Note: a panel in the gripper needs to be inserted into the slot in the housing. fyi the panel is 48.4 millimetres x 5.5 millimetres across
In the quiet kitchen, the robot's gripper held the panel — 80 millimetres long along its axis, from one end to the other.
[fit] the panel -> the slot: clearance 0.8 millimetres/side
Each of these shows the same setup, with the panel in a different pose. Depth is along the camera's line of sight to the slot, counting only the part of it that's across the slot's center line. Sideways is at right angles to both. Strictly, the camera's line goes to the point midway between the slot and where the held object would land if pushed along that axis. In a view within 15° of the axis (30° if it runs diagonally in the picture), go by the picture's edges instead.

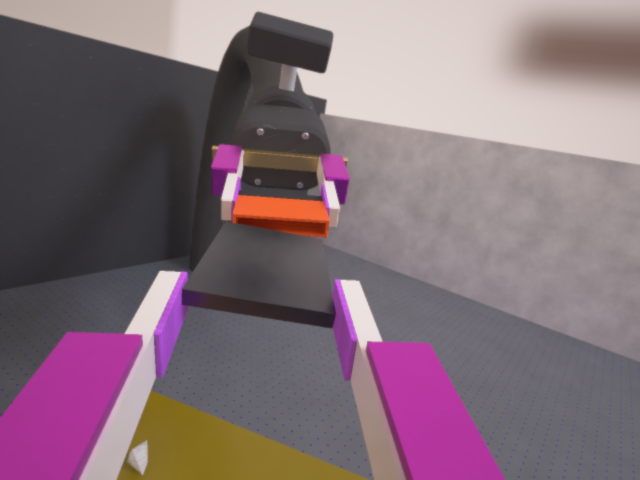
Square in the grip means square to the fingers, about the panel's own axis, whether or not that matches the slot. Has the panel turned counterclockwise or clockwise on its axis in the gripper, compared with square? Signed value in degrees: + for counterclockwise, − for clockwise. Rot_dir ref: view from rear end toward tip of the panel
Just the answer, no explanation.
-6
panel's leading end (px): (273, 235)

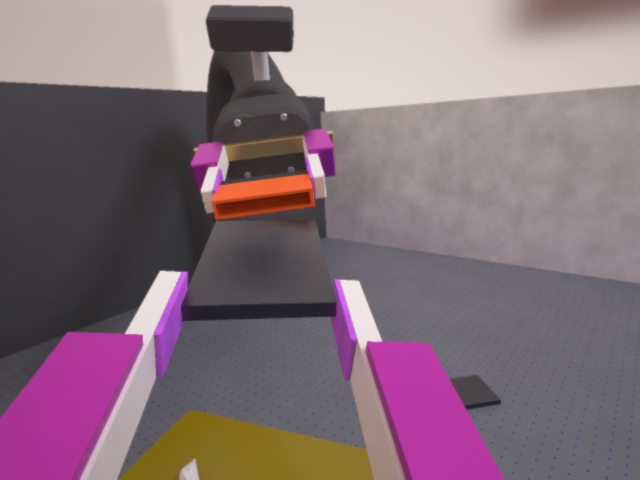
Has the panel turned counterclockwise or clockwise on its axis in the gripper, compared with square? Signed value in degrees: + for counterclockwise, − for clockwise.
5
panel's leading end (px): (266, 225)

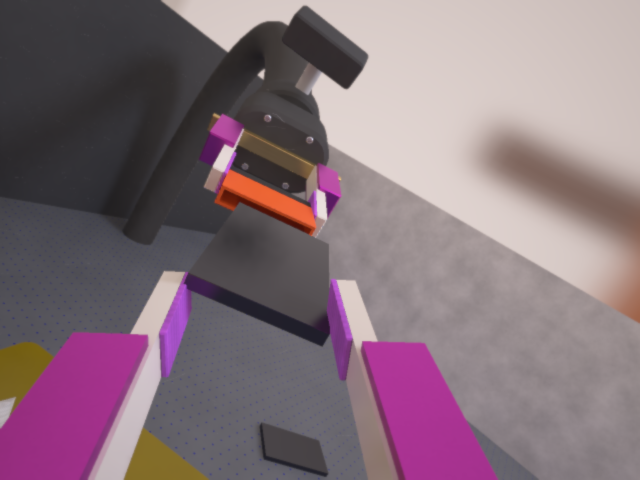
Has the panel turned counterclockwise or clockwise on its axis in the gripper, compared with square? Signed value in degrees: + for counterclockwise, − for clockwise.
-20
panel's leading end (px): (282, 228)

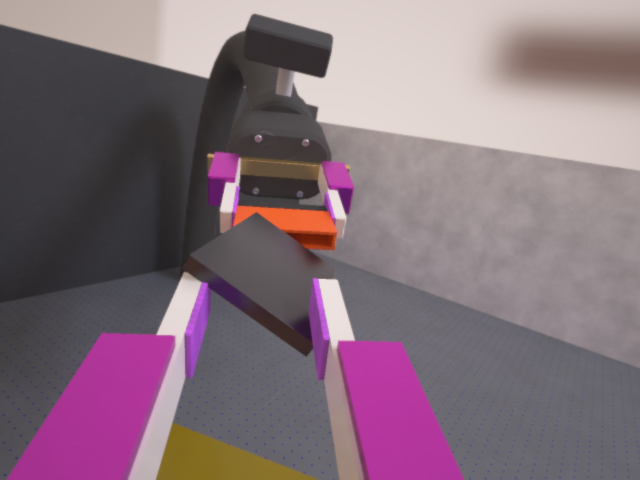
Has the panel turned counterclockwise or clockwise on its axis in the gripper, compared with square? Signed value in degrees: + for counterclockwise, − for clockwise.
-30
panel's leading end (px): (292, 244)

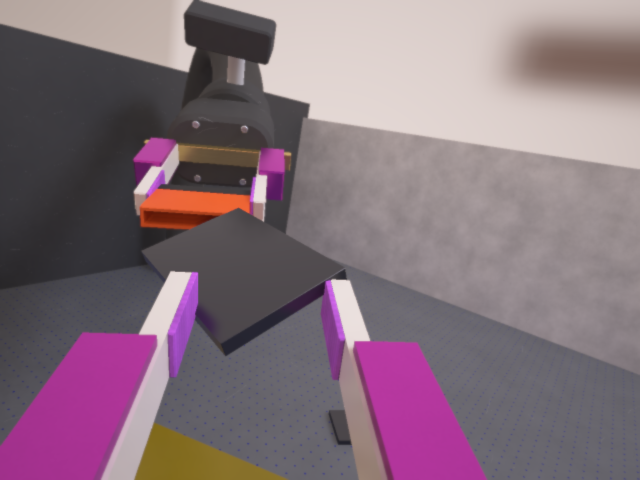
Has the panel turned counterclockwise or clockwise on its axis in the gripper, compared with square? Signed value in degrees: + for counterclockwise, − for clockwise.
19
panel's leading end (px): (194, 232)

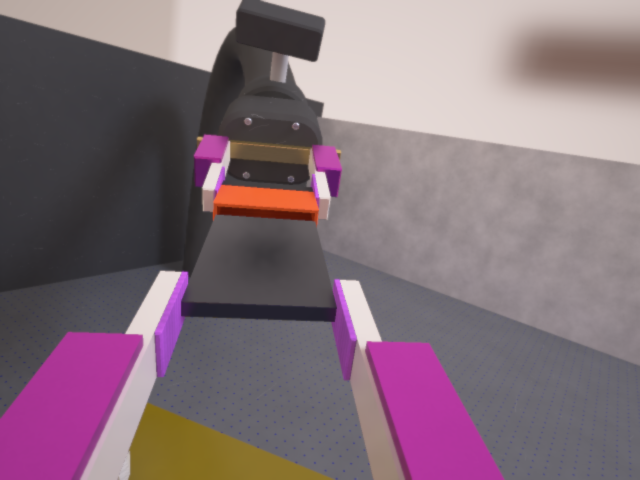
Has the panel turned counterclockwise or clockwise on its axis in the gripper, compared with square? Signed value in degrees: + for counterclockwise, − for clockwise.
0
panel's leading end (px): (265, 223)
